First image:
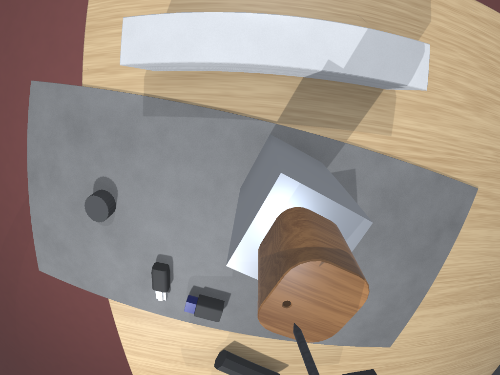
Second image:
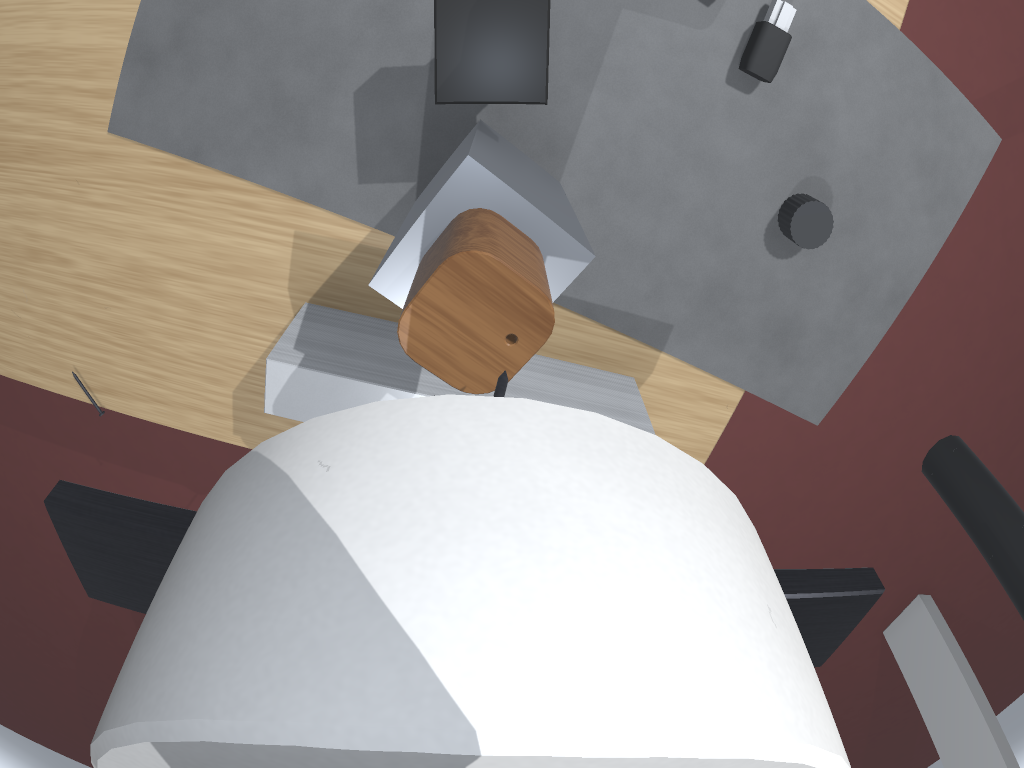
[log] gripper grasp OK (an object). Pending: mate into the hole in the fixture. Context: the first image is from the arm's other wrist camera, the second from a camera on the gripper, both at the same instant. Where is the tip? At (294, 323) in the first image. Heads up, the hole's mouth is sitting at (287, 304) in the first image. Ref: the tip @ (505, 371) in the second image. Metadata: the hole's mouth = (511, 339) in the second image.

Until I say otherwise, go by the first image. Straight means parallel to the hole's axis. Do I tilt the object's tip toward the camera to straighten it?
Yes.
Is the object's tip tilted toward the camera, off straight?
No.
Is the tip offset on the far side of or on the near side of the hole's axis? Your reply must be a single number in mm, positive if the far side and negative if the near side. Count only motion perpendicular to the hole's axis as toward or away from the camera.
-2
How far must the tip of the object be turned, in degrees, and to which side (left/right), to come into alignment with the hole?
9 degrees, right
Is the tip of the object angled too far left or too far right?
Too far left
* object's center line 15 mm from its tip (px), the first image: (307, 358)
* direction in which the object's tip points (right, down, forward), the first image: [-0.11, -0.22, 0.97]
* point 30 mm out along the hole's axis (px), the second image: (514, 404)
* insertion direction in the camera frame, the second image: [-0.02, -0.52, 0.85]
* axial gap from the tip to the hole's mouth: 12 mm
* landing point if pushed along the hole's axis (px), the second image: (504, 348)
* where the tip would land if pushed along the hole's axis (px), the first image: (290, 298)
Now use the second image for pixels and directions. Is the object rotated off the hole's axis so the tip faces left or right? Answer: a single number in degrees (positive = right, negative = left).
+9
